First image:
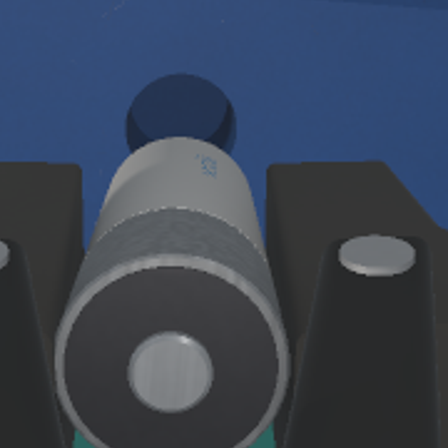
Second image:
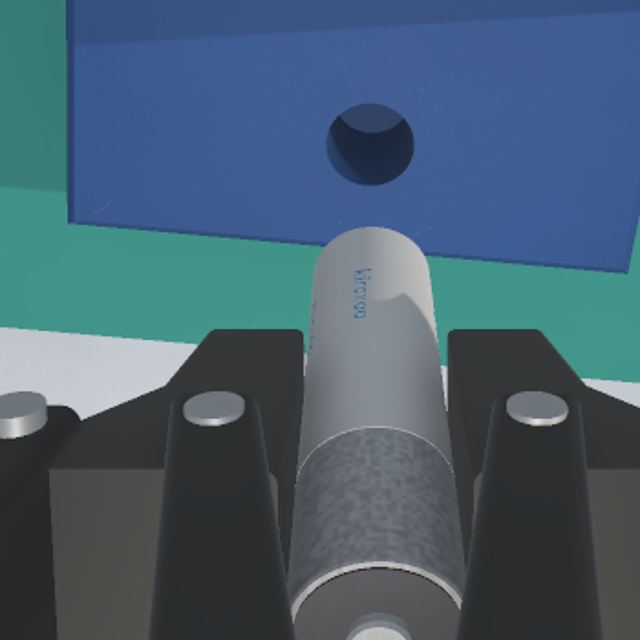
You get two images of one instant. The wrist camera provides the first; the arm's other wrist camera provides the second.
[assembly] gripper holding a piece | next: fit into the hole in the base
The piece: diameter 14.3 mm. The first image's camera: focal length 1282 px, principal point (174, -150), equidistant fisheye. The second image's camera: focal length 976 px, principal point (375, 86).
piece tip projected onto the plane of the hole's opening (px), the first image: (174, 129)
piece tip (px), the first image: (179, 208)
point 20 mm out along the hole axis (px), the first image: (183, 159)
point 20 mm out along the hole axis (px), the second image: (368, 196)
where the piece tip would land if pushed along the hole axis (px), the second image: (375, 144)
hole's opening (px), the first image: (181, 128)
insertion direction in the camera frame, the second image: [0.01, -0.32, 0.95]

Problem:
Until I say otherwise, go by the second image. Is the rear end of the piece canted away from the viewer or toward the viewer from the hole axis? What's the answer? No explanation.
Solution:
away

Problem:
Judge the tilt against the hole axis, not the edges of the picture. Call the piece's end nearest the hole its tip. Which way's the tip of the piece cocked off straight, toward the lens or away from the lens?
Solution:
Toward
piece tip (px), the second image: (371, 276)

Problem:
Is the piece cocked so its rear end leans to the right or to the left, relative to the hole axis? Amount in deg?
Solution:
right, 1.5 deg
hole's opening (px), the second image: (370, 145)
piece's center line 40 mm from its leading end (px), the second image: (376, 530)
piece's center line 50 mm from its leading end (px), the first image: (170, 368)

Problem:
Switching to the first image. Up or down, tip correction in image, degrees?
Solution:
Up 2.5°

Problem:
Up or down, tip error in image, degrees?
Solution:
Down 2.5°

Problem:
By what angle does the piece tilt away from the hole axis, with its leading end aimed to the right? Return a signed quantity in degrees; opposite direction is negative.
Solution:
1.4
